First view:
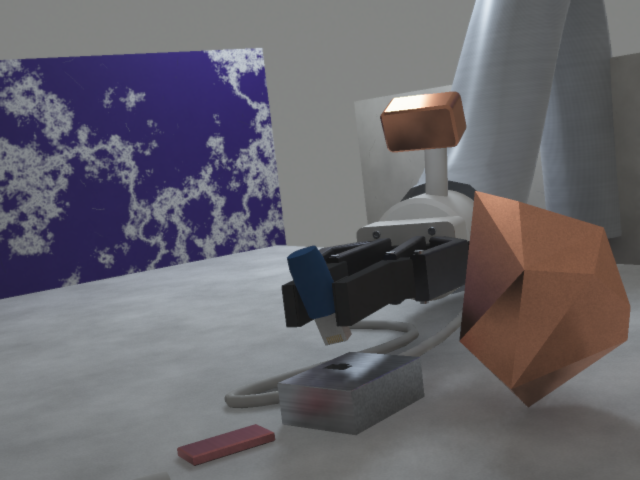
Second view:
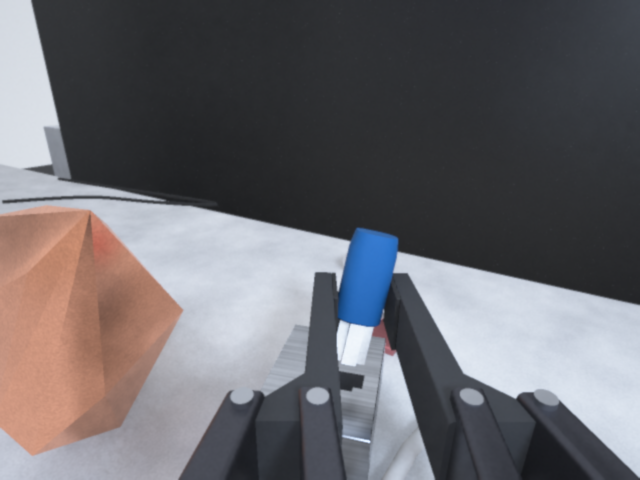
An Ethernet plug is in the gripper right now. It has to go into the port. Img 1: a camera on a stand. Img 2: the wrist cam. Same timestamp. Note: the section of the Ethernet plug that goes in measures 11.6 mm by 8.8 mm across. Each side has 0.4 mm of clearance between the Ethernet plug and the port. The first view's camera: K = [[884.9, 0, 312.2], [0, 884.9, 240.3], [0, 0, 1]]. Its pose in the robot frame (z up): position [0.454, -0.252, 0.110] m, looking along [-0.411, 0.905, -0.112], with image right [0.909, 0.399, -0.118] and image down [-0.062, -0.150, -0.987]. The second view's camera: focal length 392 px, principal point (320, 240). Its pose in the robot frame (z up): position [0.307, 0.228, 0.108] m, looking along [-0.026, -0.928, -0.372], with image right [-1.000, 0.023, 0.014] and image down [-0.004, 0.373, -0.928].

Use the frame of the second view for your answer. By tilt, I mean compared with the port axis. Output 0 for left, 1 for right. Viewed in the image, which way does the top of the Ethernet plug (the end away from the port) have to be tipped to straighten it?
0
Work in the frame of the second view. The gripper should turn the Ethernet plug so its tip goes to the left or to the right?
So the tip goes to the right.
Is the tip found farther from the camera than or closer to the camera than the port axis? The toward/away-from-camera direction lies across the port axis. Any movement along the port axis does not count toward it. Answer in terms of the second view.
Closer
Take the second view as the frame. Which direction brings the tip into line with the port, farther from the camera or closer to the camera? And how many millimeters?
Farther, 3 mm
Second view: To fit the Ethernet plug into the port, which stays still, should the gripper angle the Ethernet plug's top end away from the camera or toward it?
Angle the top end 13.4 degrees toward the camera.
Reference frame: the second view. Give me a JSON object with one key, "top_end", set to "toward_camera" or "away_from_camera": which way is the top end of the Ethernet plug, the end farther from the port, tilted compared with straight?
{"top_end": "away_from_camera"}
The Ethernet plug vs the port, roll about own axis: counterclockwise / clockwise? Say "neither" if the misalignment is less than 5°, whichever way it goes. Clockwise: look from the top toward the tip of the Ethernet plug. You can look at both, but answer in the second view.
Counterclockwise
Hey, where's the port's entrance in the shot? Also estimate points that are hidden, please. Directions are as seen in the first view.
(337, 367)
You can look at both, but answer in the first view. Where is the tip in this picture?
(338, 340)
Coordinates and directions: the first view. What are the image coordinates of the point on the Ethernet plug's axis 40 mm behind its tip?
(305, 262)
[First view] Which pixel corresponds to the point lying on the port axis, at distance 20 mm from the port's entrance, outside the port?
(332, 324)
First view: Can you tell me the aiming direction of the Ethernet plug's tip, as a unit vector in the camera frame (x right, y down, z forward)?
[0.38, 0.90, 0.21]
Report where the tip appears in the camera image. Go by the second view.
(346, 357)
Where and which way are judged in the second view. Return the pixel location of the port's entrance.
(346, 379)
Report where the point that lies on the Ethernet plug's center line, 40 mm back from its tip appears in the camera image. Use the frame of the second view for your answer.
(373, 248)
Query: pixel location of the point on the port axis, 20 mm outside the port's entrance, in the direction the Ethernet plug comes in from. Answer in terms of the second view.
(349, 333)
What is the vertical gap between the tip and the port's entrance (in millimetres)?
12 mm
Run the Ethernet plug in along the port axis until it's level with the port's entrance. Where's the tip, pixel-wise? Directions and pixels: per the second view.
(345, 384)
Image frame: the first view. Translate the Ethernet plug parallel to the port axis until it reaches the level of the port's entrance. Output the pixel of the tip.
(341, 365)
